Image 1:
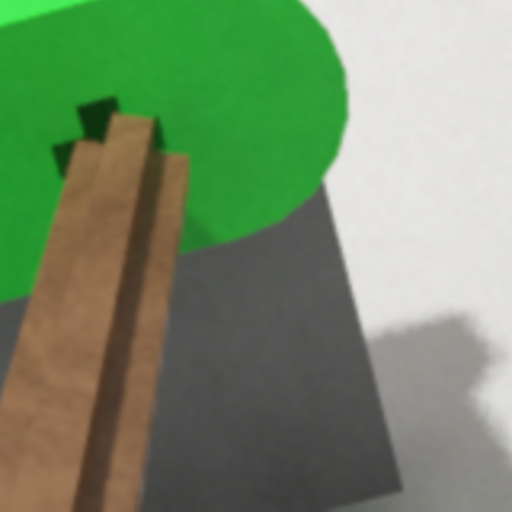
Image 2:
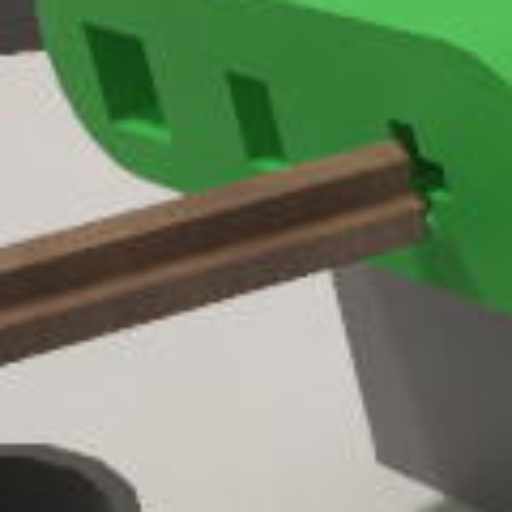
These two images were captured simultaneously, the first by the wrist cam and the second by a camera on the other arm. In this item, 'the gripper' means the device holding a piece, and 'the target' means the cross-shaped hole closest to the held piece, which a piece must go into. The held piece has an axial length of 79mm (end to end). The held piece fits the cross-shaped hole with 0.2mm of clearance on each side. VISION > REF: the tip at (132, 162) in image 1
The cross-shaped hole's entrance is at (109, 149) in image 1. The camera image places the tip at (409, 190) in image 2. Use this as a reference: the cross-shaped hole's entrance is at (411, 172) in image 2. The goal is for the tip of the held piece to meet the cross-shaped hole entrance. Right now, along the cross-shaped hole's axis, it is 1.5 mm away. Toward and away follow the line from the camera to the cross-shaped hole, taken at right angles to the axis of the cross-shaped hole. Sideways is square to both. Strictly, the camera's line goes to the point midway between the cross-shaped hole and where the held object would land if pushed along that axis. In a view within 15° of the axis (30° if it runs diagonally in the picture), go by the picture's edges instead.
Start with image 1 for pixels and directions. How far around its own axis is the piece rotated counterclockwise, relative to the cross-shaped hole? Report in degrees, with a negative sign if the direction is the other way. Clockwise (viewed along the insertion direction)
-15.1
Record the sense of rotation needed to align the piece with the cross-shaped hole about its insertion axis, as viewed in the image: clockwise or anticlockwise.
anticlockwise
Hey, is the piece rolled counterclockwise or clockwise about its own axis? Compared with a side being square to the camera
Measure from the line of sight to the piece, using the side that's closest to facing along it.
Counterclockwise
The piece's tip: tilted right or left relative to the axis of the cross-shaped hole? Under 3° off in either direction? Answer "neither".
Right
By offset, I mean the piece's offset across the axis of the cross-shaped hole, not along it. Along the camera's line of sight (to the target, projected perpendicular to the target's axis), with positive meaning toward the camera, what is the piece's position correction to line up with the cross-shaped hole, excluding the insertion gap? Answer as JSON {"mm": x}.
{"mm": 0.9}
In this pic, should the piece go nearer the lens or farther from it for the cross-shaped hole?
Nearer
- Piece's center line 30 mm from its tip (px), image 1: (74, 427)
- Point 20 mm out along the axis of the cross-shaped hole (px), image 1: (173, 300)
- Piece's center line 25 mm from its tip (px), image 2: (100, 278)
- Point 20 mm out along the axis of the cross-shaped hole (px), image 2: (206, 275)
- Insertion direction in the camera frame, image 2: [0.69, -0.41, 0.60]
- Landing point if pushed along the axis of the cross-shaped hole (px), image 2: (423, 183)
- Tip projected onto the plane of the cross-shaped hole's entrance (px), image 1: (128, 152)
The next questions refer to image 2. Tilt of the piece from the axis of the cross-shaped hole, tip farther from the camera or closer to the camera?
Closer
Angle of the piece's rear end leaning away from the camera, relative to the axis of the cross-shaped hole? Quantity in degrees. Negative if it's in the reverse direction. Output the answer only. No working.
16.2
